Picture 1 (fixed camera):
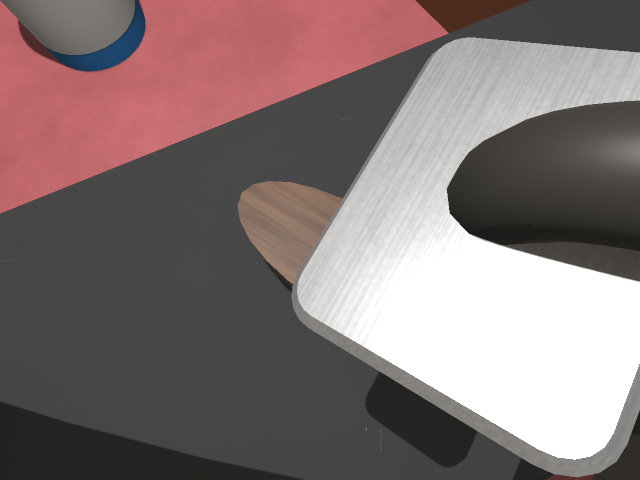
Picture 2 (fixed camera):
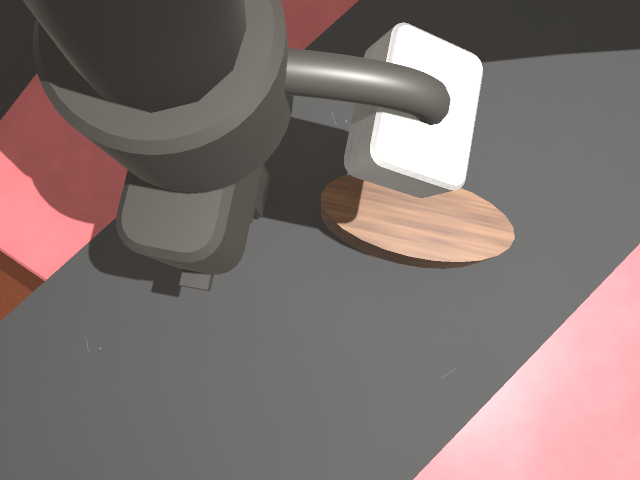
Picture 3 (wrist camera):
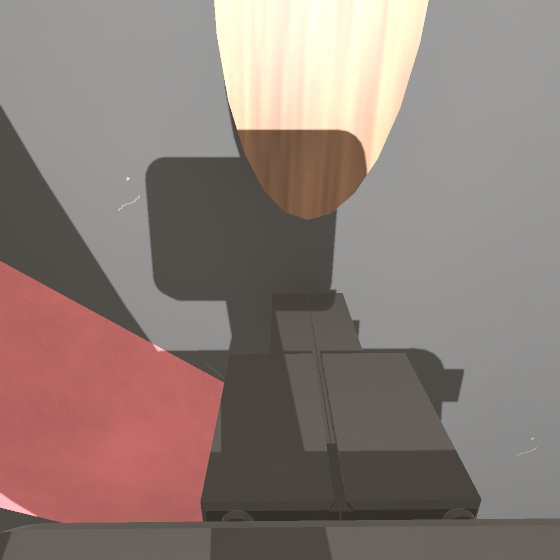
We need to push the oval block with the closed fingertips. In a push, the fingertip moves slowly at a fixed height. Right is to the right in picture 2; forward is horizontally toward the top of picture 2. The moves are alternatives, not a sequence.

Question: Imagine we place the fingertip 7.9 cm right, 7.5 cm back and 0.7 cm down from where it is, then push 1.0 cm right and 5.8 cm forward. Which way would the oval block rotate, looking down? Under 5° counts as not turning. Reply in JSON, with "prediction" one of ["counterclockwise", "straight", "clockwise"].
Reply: {"prediction": "clockwise"}

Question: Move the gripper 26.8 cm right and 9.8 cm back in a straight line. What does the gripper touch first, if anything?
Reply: The oval block

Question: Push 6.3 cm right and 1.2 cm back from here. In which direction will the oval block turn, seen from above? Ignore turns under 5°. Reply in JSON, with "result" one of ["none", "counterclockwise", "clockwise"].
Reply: {"result": "none"}
